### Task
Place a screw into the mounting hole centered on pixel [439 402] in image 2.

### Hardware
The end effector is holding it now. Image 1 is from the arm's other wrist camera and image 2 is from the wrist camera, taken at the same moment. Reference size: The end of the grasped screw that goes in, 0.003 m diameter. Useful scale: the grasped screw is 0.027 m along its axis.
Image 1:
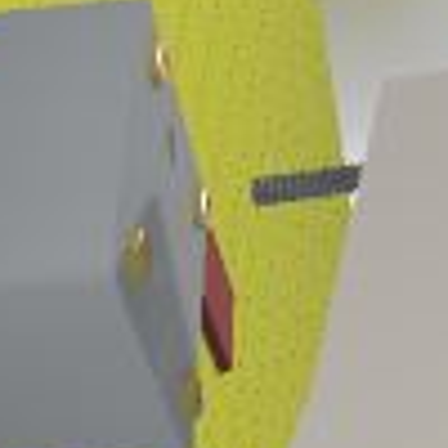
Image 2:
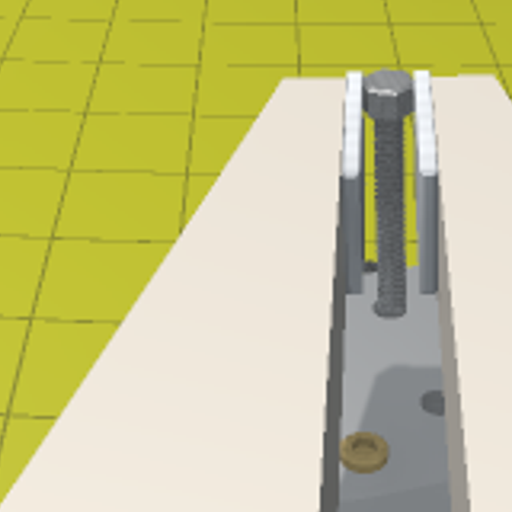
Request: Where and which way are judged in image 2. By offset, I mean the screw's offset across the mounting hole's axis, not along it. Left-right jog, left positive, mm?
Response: -5.6 mm
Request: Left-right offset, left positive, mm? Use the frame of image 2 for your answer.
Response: 5.6 mm
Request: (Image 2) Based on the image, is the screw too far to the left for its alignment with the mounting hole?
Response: Yes
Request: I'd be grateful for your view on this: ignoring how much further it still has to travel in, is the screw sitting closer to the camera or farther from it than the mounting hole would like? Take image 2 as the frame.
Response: farther
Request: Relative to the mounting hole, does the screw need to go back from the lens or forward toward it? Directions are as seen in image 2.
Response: Forward toward the lens, 4.3 mm.
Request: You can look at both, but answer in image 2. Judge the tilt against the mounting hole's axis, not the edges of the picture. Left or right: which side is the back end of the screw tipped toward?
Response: Left
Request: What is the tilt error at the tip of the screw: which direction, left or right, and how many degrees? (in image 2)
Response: Right, 3°
